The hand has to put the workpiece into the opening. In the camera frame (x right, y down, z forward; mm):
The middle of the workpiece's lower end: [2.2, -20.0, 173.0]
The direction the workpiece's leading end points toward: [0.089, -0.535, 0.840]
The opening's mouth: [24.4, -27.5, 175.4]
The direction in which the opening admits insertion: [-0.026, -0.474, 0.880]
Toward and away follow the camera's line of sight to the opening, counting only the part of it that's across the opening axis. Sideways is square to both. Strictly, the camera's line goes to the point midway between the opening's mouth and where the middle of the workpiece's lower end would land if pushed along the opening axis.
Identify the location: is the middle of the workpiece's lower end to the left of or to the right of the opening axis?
left
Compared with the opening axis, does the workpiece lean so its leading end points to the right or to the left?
right
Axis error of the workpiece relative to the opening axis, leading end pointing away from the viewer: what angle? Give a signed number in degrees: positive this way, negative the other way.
-2
